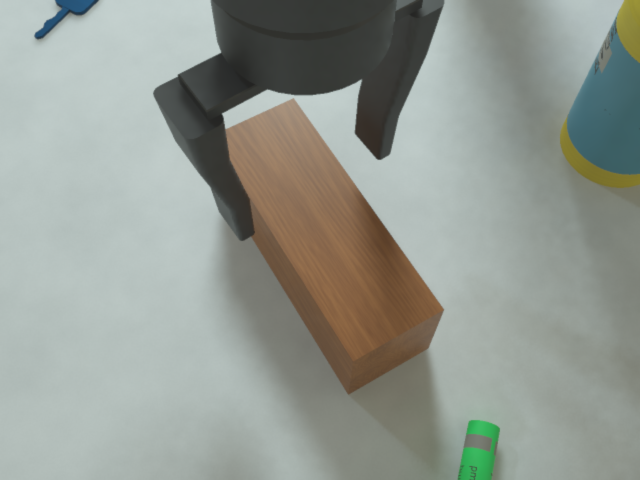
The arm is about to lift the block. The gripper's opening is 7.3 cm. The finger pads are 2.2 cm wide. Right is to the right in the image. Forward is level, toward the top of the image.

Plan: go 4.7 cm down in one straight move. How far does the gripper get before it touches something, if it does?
All the way
